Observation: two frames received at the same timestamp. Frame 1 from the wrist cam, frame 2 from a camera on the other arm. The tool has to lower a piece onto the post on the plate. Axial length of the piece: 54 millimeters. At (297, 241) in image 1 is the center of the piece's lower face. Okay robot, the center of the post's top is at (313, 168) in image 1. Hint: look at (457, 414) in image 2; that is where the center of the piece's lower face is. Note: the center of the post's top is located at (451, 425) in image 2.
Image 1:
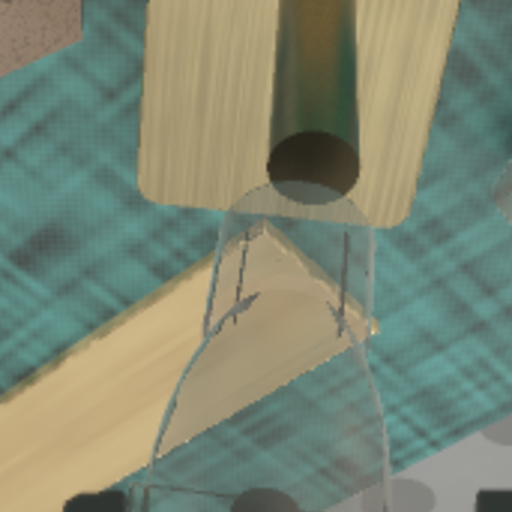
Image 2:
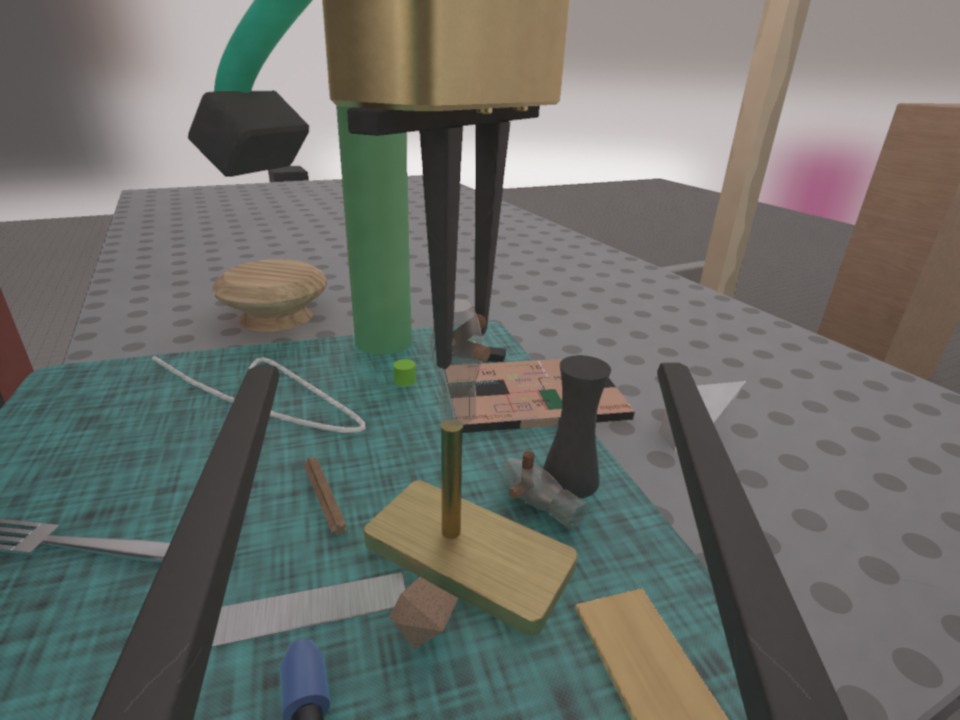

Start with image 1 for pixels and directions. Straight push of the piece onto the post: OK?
Not yet. Swing the piece's tail end 3° to the right, pivoting on its leading end. Shift the piece 1.5 mm to the right and 3.7 mm toward the viewer. Then push it straight on.
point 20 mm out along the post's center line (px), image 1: (310, 295)
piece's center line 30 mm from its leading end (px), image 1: (271, 462)
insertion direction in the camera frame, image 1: [0.01, -0.78, 0.63]
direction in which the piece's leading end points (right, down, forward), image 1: [0.06, -0.78, 0.63]
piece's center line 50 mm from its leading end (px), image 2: (456, 314)
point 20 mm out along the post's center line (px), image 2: (452, 388)
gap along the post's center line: 7.8 mm
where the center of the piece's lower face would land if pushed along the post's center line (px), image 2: (457, 429)
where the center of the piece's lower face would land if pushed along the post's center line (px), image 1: (298, 195)
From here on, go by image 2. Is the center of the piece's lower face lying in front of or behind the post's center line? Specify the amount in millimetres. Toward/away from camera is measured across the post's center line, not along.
in front, 3.0 mm
